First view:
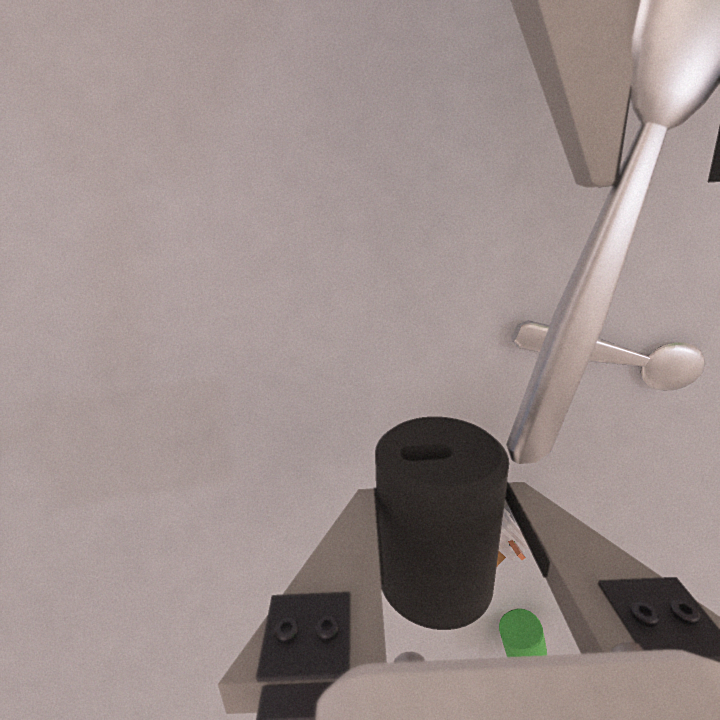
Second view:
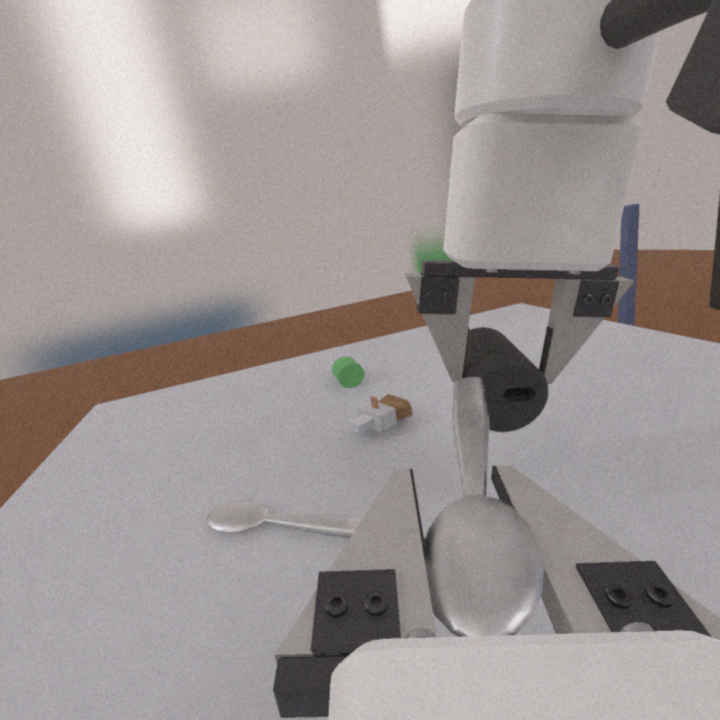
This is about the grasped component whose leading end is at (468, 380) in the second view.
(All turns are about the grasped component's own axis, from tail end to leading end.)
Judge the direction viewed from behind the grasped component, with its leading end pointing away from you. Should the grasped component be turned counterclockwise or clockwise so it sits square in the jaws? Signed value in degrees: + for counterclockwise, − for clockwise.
-12

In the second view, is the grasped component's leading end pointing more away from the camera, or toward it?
Away

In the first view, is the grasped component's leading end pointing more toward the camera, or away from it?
Away

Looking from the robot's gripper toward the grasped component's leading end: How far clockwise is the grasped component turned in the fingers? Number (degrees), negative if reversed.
-12

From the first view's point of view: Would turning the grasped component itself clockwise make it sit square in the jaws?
Yes
